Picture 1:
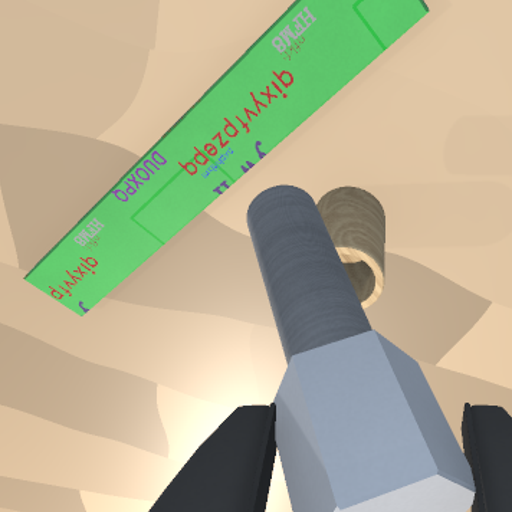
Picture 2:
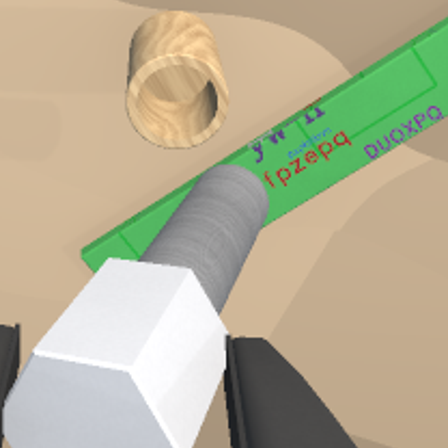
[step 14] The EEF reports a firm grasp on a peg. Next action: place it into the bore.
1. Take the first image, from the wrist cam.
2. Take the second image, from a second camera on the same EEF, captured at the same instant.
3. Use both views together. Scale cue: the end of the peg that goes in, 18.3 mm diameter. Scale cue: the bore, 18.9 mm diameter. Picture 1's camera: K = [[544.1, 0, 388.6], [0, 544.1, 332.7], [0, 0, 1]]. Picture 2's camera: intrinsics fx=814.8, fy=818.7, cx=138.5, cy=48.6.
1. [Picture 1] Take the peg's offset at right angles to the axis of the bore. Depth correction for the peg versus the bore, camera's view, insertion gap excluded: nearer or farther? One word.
farther
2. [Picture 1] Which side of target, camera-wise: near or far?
Near.
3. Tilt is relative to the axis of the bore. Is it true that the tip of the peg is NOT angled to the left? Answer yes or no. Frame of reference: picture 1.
no
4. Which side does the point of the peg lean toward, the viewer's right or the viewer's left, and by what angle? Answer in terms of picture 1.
The viewer's left, 19.8°
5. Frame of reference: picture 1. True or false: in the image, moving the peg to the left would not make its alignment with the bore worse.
False
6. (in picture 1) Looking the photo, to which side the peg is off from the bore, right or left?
Left
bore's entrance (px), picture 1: (343, 281)
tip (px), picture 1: (282, 216)
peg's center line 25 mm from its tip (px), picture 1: (304, 276)
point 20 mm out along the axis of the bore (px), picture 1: (338, 326)
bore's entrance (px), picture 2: (177, 103)
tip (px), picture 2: (231, 200)
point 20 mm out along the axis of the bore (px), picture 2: (180, 140)
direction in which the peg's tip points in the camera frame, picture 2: [0.34, -0.22, 0.92]
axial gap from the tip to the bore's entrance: 3.2 mm
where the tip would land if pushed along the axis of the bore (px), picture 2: (229, 193)
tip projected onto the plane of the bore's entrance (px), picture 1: (284, 210)
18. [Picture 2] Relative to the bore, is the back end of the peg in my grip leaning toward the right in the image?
No
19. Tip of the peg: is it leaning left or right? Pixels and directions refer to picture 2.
Right.
